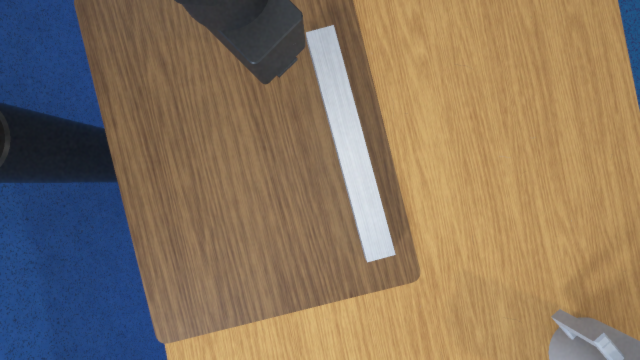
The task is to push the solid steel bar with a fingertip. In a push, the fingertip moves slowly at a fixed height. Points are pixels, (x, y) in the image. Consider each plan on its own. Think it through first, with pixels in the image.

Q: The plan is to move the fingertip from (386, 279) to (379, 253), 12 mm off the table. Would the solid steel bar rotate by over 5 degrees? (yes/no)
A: Center of mass: (349, 144)
The line of the push goes through the center of mass.
That leaves almost no lever to turn it.
Answer: no

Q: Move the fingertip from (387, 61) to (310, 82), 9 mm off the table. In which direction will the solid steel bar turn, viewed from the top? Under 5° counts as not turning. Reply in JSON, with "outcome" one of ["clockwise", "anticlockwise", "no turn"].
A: Center of mass: (349, 144)
Looking along the push, its line passes 74 mm right of the center of mass.
Pushing on the right turns it counterclockwise.
Answer: {"outcome": "anticlockwise"}

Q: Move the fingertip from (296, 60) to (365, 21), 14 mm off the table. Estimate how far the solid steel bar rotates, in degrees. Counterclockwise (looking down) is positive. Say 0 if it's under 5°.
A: Center of mass: (349, 144)
Looking along the push, its line passes 103 mm left of the center of mass.
Pushing on the left turns it clockwise.
Answer: -24

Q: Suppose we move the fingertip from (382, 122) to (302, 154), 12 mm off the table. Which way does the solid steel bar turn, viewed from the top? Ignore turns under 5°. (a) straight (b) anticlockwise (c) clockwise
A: Center of mass: (349, 144)
Looking along the push, its line passes 9 mm right of the center of mass.
Pushing on the right turns it counterclockwise.
Answer: b

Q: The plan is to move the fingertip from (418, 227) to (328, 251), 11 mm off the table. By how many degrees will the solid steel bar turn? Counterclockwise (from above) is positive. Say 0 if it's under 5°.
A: Center of mass: (349, 144)
Looking along the push, its line passes 102 mm left of the center of mass.
Pushing on the left turns it clockwise.
Answer: -27
